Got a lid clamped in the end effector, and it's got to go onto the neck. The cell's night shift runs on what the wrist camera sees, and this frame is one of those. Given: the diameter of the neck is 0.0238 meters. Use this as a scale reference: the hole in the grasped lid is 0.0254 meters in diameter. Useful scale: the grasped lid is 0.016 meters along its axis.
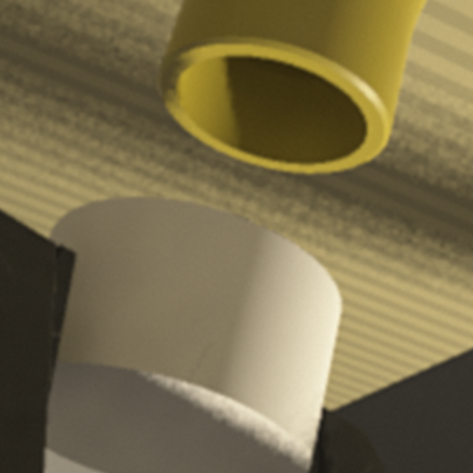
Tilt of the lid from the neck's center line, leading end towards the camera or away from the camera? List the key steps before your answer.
Leading end at (195, 278)
10 mm back along its center line: (167, 375)
If it were straight, that would be at (165, 378)
The difference has a component of 3.0 px towards the camera
At about 3.24 px/mm, that's 3.0 / 3.24 = 0.9 mm
Its back end leans asin(0.9 / 10) = 5° that way, so its leading end points away from the camera
Answer: away

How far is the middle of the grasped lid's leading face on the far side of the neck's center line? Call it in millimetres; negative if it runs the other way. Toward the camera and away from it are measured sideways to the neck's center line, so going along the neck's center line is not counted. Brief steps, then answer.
Leading end at (195, 278), neck at (271, 113)
Gap along the axis ≈ 17.8 mm
Pushed straight on, it lands at (241, 121)
Its miss has a component of 15.6 px away from the camera
Scale that way ≈ 4.96 px/mm
Offset = 15.6 / 4.96 = 3.1 mm
Answer: 3.1

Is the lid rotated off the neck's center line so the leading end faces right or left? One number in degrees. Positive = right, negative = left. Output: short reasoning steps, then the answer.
Leading end at (195, 278)
10 mm back along its center line: (167, 375)
If it were straight, that would be at (165, 378)
The difference has a component of 0.8 px right
At about 11.16 px/mm, that's 0.8 / 11.16 = 0.1 mm
Its back end leans asin(0.1 / 10) = 1° that way, so its leading end points left
Answer: -1

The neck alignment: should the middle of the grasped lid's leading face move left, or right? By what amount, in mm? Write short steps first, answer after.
Leading end at (195, 278), neck at (271, 113)
Gap along the axis ≈ 17.8 mm
Pushed straight on, it lands at (241, 121)
Its miss has a component of 27.0 px left
Scale that way ≈ 9.96 px/mm
Offset = 27.0 / 9.96 = 2.7 mm
Answer: 2.7 mm right

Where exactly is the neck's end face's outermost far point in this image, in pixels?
(255, 164)

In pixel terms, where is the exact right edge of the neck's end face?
(381, 145)

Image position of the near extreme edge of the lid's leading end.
(214, 205)

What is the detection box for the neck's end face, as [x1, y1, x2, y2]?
[160, 44, 383, 172]

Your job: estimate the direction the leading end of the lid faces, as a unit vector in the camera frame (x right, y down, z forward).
[0.19, -0.81, 0.56]
